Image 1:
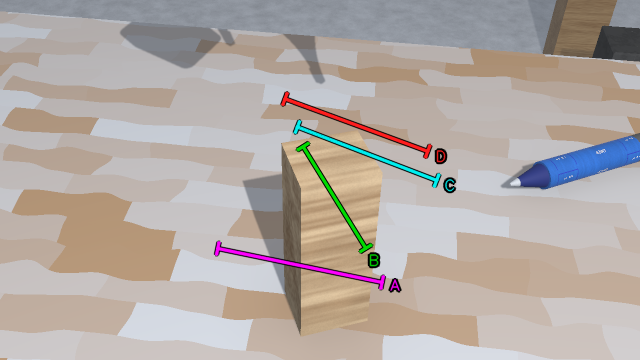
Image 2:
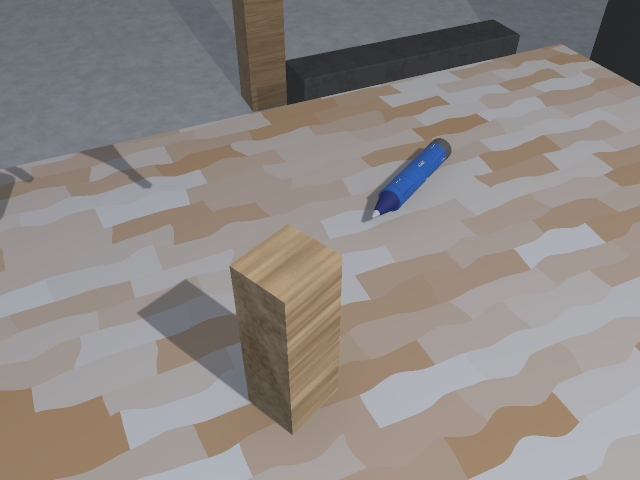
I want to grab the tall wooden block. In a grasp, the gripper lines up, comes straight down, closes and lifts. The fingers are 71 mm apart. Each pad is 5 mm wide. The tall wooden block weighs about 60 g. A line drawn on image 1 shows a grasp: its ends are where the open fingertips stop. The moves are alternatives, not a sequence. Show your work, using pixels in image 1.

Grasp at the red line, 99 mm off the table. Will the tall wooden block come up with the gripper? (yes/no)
Open fingertips: (285, 98) and (427, 151)
Way in: clear.
Between the pads: nothing. They close 4 mm short of it.
Answer: no

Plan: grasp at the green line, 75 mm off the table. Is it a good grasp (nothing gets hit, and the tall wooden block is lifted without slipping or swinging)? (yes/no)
Open fingertips: (303, 146) and (365, 248)
Way in: clear.
The fingers overlap it by 21 mm from their tips.
Width at the pads: 30 mm
Once gripped, the pads press on it about 5° from head-on.
Weight: about 60 g
Center of mass: (327, 238), 1 mm horizontally from the middle of where it's gripped
The pads can hold that.
Answer: yes
